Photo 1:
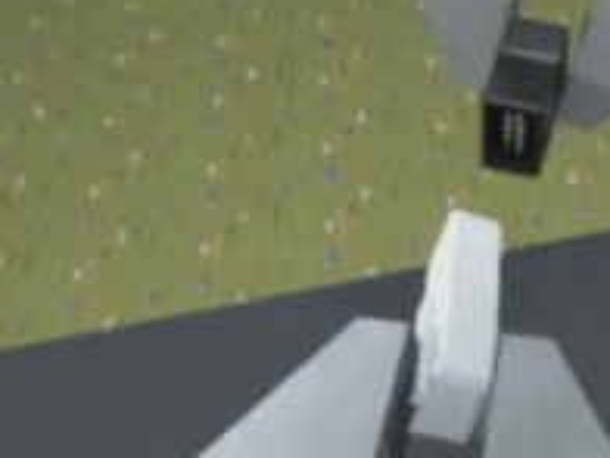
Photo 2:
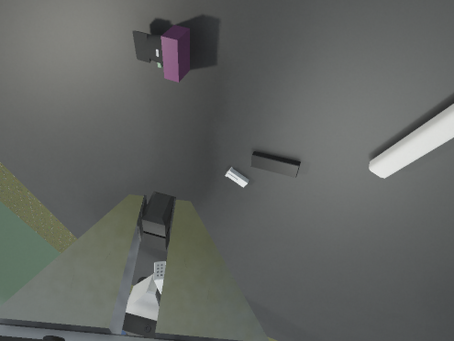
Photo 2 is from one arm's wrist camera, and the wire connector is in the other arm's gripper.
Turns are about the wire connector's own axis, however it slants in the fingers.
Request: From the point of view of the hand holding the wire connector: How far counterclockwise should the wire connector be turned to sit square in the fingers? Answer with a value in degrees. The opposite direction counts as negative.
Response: 18.5
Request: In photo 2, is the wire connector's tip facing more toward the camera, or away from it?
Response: toward
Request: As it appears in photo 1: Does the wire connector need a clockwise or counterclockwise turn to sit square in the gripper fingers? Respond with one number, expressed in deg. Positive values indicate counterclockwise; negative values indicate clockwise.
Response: 18.5
